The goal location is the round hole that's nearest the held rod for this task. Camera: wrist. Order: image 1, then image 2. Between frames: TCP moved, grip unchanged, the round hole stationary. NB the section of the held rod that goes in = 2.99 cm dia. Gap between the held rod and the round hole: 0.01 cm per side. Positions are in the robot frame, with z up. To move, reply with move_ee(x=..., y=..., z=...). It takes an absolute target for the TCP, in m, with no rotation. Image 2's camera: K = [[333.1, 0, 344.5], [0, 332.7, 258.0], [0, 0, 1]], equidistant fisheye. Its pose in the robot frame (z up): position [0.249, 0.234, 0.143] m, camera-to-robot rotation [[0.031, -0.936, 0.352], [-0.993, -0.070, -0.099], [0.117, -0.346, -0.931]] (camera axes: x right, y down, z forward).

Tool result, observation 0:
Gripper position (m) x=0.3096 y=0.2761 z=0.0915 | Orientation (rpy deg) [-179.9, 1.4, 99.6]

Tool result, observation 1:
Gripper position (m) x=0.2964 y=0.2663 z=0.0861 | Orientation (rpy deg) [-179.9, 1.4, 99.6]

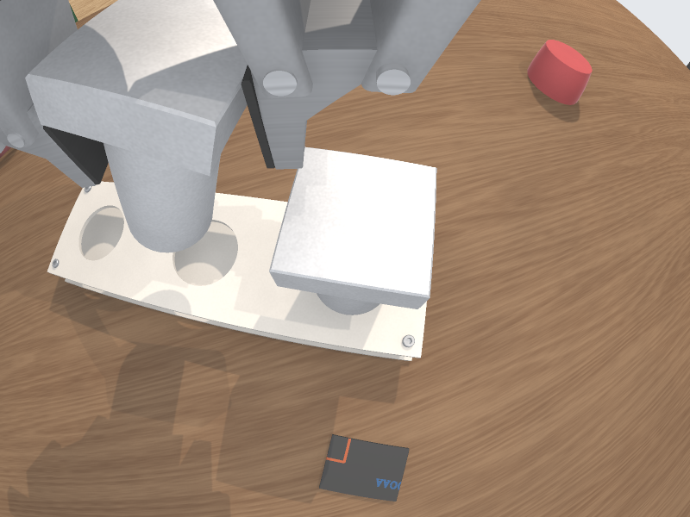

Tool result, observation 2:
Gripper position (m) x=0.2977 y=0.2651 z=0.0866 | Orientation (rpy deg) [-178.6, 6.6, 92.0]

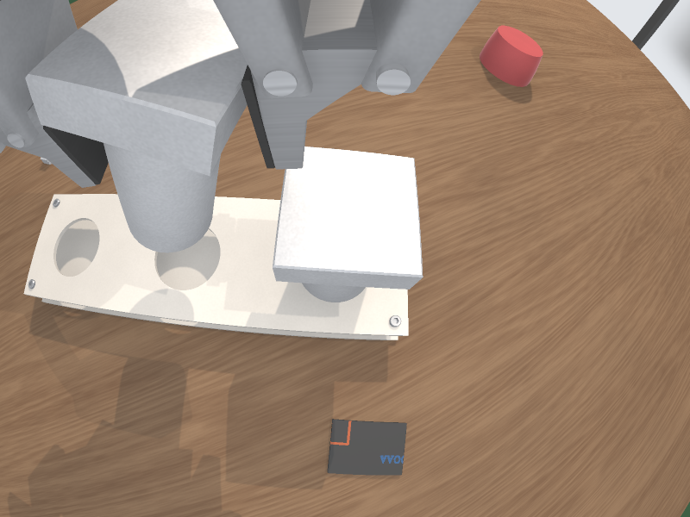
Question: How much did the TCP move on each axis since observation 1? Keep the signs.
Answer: x=0.0013 y=-0.0012 z=0.0005
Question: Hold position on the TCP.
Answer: move_ee(x=0.2977, y=0.2651, z=0.0866)
